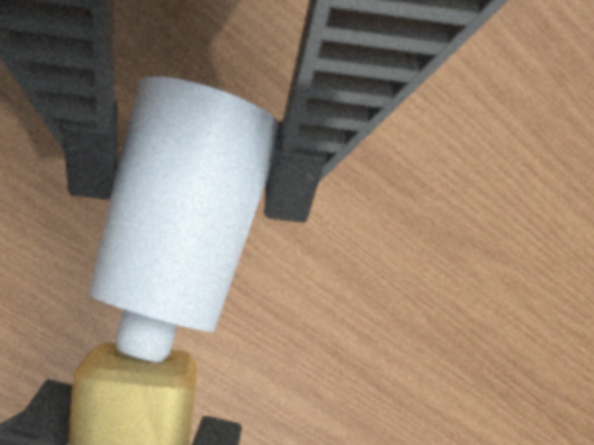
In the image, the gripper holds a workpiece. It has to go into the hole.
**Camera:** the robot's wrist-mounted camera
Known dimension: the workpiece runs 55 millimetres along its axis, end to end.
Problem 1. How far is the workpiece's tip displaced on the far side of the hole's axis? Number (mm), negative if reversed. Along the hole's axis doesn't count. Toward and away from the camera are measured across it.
-6
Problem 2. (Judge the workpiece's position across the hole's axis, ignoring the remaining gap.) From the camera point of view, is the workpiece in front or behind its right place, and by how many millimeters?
In front, 6 mm
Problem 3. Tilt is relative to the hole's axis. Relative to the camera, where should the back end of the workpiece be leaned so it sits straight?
Toward the camera
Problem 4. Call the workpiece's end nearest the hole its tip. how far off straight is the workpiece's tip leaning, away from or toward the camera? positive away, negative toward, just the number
-5°
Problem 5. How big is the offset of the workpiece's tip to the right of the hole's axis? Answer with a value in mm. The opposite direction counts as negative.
0
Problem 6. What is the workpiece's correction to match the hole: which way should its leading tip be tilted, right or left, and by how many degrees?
Right, 11 degrees
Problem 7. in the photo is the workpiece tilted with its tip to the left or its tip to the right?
left
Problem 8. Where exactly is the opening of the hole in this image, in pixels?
[140, 354]
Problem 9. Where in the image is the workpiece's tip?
[139, 354]
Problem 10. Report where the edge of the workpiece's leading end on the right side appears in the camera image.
[162, 361]
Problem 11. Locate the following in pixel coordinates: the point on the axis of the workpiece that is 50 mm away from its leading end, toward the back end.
[204, 132]
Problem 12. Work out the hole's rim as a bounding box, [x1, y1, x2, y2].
[109, 348, 171, 362]
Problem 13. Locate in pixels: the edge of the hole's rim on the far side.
[141, 348]
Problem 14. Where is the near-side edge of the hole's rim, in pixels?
[140, 361]
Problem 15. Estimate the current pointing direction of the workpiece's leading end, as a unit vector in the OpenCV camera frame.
[-0.29, 0.95, 0.10]
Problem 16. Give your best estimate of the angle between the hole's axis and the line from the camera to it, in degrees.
78°
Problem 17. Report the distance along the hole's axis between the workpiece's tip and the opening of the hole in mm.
1 mm
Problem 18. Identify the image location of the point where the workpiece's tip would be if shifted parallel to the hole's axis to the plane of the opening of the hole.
[139, 359]
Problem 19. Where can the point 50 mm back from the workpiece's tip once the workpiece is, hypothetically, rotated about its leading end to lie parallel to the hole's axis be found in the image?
[161, 119]
